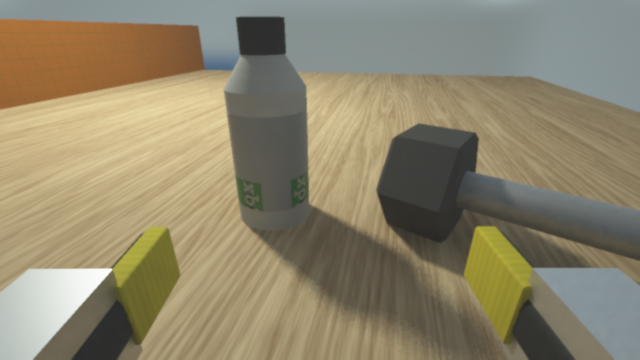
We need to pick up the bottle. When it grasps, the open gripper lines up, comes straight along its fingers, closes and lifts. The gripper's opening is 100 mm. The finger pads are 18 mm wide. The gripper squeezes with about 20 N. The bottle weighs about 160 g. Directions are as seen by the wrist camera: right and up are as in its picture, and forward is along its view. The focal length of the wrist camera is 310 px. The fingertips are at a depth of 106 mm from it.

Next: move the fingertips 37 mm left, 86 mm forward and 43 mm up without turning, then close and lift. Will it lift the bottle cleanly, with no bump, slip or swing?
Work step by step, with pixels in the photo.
Open fingertips: (181, 150) and (342, 149)
Their height above the table: 58 mm
Way in: clear.
The fingers overlap it by 3 mm from their tips.
They meet a corner or a slope.
That's too steep for friction to hold.
Answer: No

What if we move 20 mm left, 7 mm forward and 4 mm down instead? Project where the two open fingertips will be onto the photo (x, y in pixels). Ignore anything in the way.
(130, 259) and (405, 258)

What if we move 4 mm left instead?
(163, 252) and (456, 251)

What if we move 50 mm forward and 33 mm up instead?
(222, 162) and (420, 162)

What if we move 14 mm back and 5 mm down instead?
(154, 281) and (491, 281)

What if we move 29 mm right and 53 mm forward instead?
(280, 228) and (476, 227)

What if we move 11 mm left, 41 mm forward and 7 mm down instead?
(194, 246) and (404, 246)
